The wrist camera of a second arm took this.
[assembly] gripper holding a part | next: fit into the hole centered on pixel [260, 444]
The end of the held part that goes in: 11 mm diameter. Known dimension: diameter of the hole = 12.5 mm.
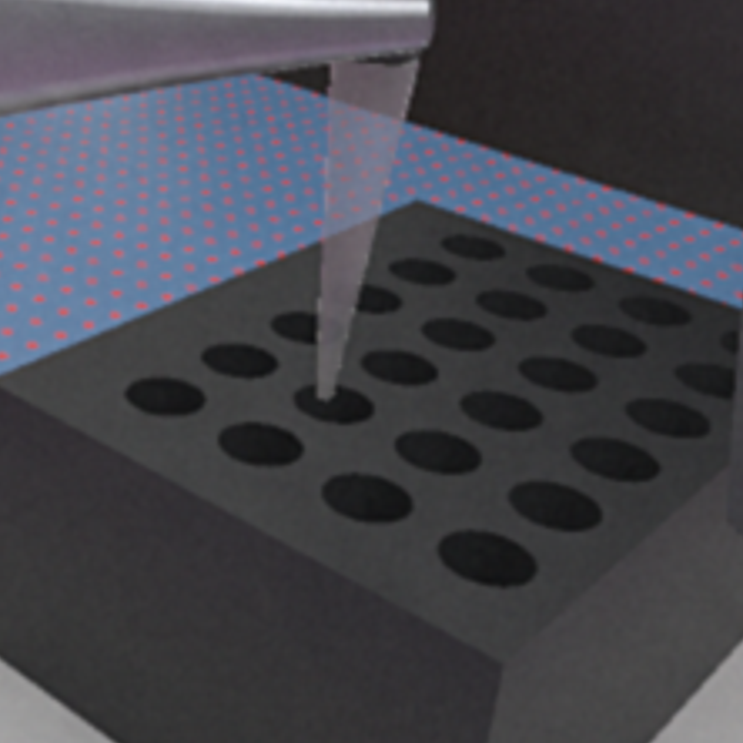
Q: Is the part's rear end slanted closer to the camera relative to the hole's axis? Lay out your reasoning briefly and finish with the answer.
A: If it were straight, the part would be seen about 62° from end-on
It's seen about 64° from end-on
Its rear end leans 64 - 62 = 2° farther from the camera, so its bottom points closer to the camera
Answer: no
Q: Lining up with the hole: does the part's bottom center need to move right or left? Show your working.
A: Bottom at [323, 395], hole at [260, 444]
Gap along the axis ≈ 8.8 mm
Pushed straight in, it lands at [316, 449]
Its miss has a component of 55.9 px right
Scale that way ≈ 7.08 px/mm
Offset = 55.9 / 7.08 = 7.9 mm
Answer: left
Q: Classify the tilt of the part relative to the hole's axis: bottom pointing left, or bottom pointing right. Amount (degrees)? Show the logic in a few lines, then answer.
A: Bottom at [323, 395]
30 mm back along its center line: [354, 194]
If it were straight, that would be at [350, 197]
The difference has a component of 3.4 px right
At about 7.65 px/mm, that's 3.4 / 7.65 = 0.4 mm
Its rear end leans asin(0.4 / 30) = 1° that way, so its bottom points left
Answer: left, 1°
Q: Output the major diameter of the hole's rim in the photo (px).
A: 88 px
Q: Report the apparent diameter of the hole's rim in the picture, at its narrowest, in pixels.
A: 44 px
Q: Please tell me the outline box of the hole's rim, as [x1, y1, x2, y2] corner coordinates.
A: [217, 421, 304, 467]
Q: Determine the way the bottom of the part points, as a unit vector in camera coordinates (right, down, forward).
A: [-0.07, 0.94, 0.35]
